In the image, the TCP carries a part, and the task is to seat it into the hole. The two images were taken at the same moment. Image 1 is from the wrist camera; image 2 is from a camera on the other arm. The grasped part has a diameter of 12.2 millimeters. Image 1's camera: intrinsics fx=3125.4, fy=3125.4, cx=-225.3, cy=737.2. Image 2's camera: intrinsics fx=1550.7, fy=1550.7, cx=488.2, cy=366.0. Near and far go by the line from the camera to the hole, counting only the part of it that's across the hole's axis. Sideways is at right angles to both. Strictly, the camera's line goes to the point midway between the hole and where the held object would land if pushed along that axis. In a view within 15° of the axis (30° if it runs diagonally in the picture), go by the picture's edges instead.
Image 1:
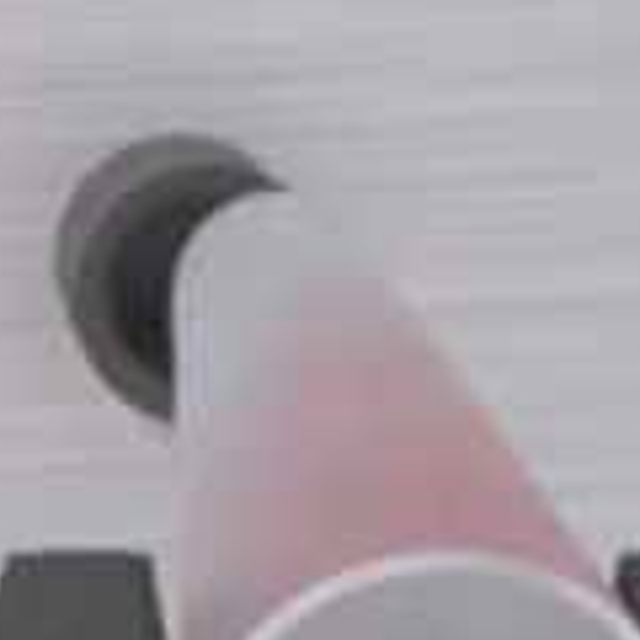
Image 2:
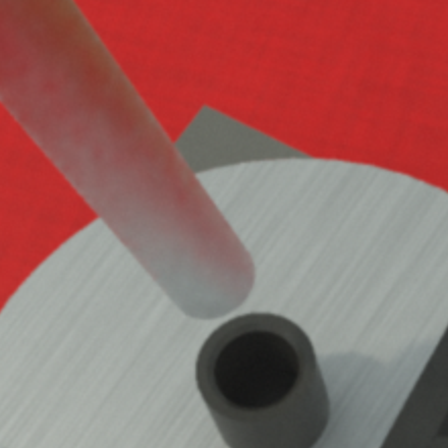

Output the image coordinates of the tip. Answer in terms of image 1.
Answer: [275, 293]
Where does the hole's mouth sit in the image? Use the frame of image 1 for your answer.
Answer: [205, 297]
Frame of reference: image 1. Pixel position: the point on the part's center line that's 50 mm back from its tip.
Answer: [311, 406]
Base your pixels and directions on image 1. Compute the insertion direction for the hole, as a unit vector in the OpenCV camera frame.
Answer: [0.00, -0.31, 0.95]
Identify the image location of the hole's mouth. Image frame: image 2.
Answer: [255, 366]
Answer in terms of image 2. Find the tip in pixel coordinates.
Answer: [212, 278]
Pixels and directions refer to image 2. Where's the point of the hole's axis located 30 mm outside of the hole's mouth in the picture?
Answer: [216, 267]
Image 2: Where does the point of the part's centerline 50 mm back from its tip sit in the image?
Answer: [58, 80]
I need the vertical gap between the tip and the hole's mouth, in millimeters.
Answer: 21.0 mm
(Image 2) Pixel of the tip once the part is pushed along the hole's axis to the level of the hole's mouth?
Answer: [239, 346]
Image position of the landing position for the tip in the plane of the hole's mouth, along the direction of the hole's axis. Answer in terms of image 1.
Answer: [227, 238]
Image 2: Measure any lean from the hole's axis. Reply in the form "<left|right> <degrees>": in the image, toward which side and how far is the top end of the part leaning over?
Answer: left 8.2
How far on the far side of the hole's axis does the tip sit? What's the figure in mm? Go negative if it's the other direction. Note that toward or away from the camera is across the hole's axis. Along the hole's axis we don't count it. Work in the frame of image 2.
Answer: 4.1
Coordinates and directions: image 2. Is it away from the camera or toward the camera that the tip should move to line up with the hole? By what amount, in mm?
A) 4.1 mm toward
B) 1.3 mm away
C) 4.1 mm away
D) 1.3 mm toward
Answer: A
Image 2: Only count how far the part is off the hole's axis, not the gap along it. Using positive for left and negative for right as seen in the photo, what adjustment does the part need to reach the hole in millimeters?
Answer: -1.1 mm
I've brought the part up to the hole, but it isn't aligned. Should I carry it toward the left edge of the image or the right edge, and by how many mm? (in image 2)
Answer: The right edge, 1.1 mm
